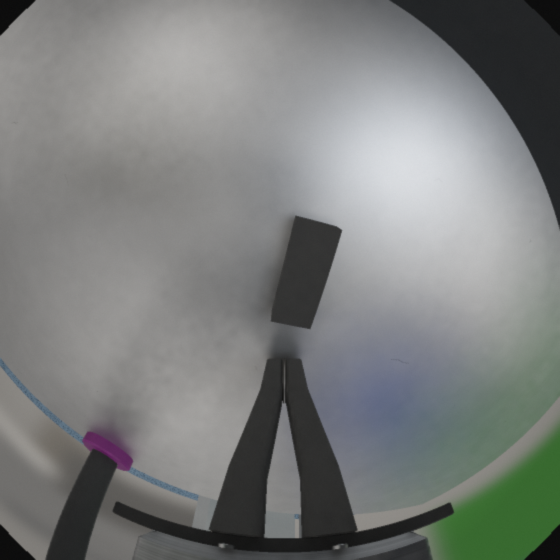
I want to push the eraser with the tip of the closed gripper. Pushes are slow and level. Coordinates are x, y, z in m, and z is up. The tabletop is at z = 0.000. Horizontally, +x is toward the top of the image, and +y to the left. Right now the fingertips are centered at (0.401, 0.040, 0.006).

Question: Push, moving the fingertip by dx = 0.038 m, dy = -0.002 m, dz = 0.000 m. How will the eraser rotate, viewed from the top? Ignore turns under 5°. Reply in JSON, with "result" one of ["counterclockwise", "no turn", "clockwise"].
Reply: {"result": "no turn"}

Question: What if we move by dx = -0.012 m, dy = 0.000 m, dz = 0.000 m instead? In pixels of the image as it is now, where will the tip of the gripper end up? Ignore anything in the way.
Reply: (284, 382)

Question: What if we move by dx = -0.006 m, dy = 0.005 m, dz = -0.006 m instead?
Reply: (276, 369)

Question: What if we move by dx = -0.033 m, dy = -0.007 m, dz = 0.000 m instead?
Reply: (293, 402)

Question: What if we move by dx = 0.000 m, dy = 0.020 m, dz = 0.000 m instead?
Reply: (250, 368)
